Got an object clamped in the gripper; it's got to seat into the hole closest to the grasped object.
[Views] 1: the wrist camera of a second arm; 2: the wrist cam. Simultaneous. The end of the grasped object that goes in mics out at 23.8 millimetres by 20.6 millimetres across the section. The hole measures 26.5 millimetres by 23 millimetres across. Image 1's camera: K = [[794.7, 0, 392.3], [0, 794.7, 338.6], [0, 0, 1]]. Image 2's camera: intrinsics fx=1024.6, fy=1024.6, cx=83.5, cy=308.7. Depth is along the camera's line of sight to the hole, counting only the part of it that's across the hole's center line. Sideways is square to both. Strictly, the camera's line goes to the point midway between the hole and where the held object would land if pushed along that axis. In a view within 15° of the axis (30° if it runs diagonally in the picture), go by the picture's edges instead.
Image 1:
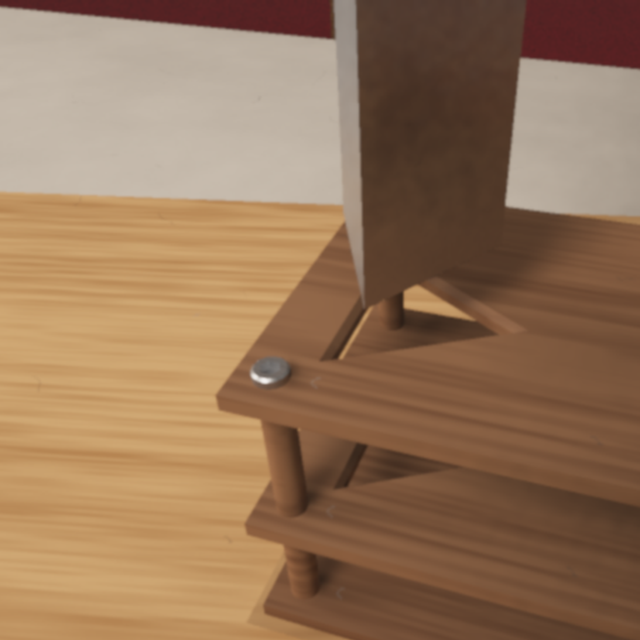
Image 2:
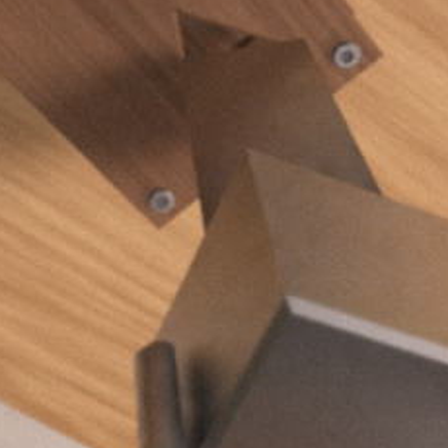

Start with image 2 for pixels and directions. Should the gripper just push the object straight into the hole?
Not yet. Roll the object 28° clockwise, as seen from its back end. Move the object 2.6 mm left and 0.7 mm away from the camera. Then guide it straight in.
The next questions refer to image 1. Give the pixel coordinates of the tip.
(403, 259)
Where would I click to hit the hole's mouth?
(412, 310)
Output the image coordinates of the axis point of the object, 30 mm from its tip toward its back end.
(405, 37)
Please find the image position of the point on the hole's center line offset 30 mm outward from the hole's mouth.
(409, 115)
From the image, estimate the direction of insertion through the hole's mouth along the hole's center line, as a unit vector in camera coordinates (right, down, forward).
[0.03, 0.78, 0.62]
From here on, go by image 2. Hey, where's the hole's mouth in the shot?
(225, 69)
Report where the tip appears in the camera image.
(243, 81)
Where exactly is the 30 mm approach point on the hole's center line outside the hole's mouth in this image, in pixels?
(244, 130)
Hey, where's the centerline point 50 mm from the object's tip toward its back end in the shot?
(278, 196)
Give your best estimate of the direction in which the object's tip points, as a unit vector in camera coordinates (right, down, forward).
[0.03, -0.54, 0.84]
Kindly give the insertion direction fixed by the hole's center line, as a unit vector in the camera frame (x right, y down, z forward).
[0.01, -0.55, 0.83]
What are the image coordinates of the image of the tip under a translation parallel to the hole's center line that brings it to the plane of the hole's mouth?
(237, 62)
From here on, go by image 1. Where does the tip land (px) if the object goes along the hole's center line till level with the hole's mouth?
(404, 320)
